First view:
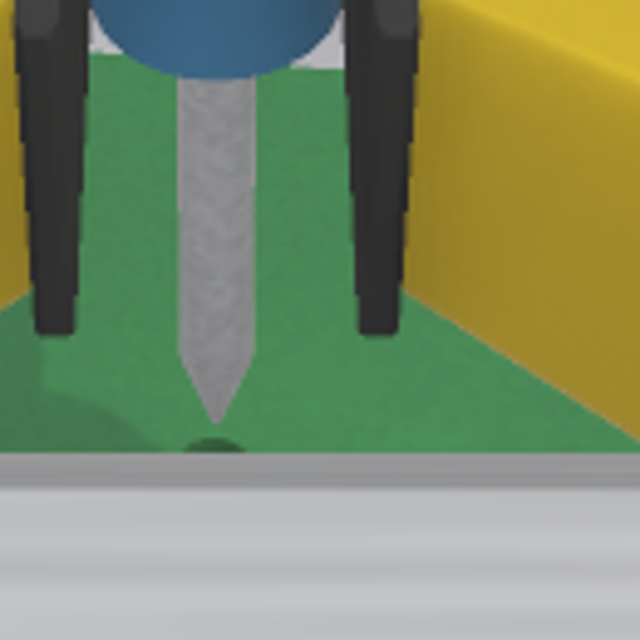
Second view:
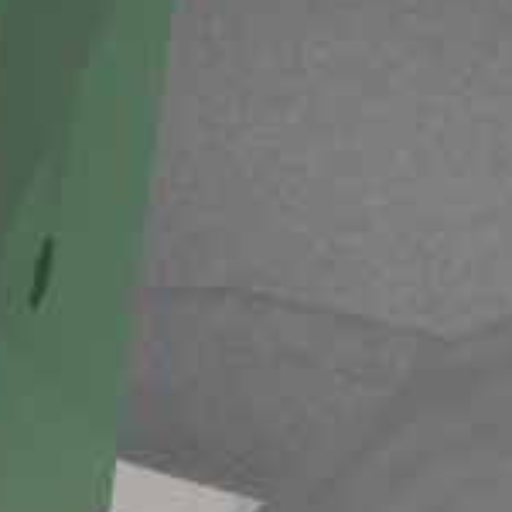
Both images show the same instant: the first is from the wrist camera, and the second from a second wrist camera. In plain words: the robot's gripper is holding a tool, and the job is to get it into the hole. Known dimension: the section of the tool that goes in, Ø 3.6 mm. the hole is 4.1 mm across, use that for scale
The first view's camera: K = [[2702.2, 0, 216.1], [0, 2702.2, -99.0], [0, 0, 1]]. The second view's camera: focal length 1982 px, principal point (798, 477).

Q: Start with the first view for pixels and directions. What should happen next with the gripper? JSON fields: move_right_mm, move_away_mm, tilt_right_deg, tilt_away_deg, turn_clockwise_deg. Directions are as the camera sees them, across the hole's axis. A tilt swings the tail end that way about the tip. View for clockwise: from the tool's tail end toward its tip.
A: {"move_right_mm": -0.2, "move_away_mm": 0.0, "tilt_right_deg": 0, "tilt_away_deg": 0, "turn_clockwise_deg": 0}
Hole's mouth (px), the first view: (213, 470)
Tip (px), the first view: (216, 419)
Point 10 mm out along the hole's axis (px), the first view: (213, 348)
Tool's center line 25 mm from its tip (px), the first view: (216, 75)
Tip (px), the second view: (124, 294)
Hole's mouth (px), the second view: (42, 272)
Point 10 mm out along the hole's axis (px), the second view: (233, 317)
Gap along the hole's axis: 4.3 mm
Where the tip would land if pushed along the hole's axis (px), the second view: (42, 275)
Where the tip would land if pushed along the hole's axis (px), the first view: (216, 470)
